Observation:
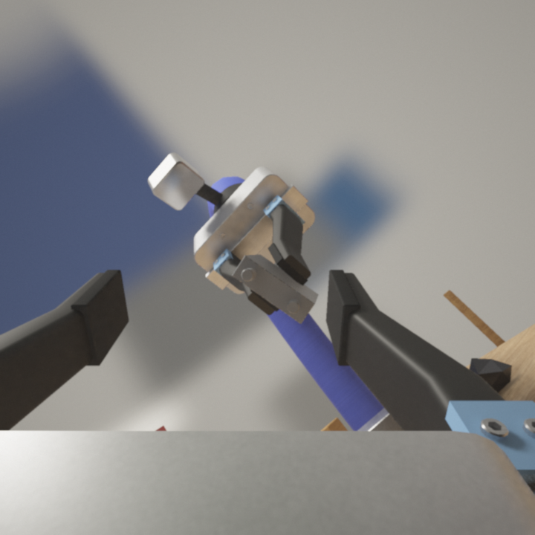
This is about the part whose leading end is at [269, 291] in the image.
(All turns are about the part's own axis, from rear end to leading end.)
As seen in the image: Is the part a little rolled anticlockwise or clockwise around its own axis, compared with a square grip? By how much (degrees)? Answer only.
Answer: 11° anticlockwise
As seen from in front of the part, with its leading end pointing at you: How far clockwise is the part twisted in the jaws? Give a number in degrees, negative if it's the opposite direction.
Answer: -11
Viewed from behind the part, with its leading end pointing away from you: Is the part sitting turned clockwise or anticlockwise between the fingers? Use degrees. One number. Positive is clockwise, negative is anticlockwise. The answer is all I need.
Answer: 11
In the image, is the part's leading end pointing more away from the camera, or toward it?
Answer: Toward
